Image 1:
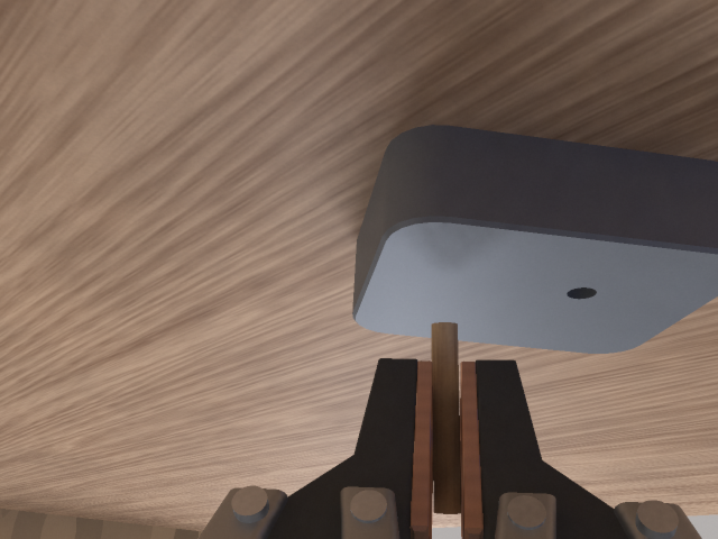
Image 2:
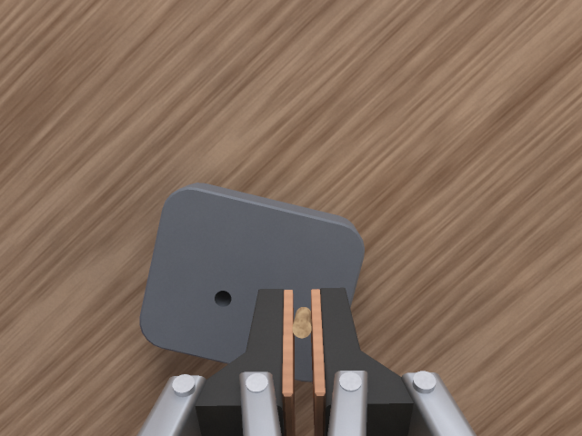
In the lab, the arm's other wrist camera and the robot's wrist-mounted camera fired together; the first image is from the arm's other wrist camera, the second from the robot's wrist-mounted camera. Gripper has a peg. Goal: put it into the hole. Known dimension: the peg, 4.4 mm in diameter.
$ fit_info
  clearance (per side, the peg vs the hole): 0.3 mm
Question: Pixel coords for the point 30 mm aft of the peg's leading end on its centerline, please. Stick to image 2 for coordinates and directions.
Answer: (301, 328)
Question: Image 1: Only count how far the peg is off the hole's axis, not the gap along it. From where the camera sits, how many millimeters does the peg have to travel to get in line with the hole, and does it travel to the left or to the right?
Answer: 23 mm, to the right
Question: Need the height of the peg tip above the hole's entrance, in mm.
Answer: 7 mm
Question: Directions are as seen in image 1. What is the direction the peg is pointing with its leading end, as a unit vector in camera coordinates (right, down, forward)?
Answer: [0.01, -0.97, 0.22]
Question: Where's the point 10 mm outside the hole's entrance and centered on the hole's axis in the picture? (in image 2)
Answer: (218, 308)
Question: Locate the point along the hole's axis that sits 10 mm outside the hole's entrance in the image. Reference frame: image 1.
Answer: (586, 348)
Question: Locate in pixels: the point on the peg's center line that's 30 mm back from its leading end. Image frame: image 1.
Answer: (447, 510)
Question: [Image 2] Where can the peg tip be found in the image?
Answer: (303, 314)
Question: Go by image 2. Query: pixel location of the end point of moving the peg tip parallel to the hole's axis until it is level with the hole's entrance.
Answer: (303, 307)
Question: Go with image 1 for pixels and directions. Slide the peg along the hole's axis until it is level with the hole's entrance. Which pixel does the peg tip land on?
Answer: (444, 286)
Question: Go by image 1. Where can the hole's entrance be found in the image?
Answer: (581, 293)
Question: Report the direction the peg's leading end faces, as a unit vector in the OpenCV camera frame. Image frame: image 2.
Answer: [0.04, 0.05, 1.00]
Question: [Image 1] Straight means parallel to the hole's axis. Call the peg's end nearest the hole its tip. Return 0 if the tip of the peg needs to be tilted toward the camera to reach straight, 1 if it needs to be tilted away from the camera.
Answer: 1
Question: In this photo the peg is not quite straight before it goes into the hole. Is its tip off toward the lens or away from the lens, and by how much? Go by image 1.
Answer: Toward the lens, 12°
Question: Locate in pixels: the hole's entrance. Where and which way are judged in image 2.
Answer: (223, 298)
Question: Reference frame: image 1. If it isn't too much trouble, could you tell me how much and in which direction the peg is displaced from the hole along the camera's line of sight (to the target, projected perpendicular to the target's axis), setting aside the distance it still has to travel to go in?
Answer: 5 mm toward the camera
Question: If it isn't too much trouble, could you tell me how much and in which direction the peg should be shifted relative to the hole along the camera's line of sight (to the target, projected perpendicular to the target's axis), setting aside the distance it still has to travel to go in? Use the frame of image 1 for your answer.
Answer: 5 mm away from the camera
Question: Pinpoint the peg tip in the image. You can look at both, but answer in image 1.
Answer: (444, 324)
